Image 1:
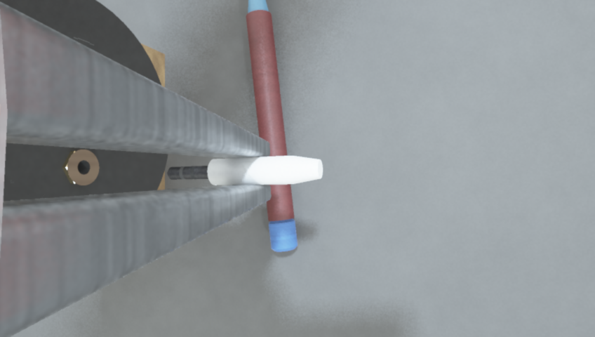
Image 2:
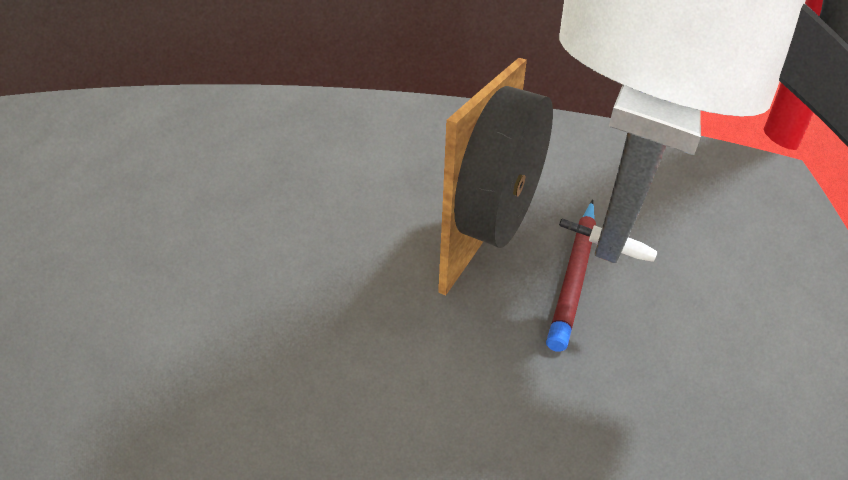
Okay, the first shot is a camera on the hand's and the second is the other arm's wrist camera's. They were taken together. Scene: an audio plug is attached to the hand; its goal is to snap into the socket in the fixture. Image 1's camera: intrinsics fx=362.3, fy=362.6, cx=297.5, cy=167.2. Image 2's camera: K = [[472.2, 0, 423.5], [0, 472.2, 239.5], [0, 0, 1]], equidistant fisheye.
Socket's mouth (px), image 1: [83, 167]
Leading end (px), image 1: [170, 173]
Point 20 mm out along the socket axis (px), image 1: [144, 166]
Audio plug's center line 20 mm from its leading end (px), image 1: [235, 171]
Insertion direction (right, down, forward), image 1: [-0.95, 0.01, 0.32]
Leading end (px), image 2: [560, 221]
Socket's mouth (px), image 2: [521, 185]
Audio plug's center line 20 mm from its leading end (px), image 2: [604, 238]
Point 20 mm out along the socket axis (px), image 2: [566, 201]
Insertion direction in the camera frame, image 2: [-0.87, -0.35, 0.35]
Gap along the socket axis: 20 mm
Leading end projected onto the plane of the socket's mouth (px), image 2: [516, 206]
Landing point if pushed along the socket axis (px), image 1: [113, 173]
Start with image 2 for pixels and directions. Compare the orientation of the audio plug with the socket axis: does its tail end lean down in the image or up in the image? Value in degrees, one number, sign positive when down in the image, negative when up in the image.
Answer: -1
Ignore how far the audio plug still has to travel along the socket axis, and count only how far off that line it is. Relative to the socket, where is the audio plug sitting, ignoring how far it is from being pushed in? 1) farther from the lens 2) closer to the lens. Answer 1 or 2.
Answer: 1
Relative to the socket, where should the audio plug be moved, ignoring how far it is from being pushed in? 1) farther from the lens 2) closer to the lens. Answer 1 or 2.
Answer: 2
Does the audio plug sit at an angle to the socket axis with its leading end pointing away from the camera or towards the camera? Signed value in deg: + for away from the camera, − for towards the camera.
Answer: -1
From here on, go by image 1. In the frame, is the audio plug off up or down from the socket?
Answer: down
